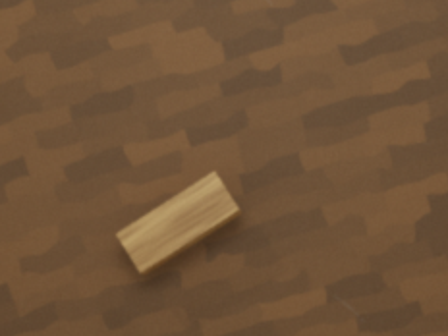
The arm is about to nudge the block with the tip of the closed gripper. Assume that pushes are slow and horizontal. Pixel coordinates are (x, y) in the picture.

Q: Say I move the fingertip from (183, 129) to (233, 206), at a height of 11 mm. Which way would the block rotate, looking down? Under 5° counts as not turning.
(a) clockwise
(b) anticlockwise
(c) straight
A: a

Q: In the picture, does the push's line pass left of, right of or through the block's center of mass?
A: Right of it
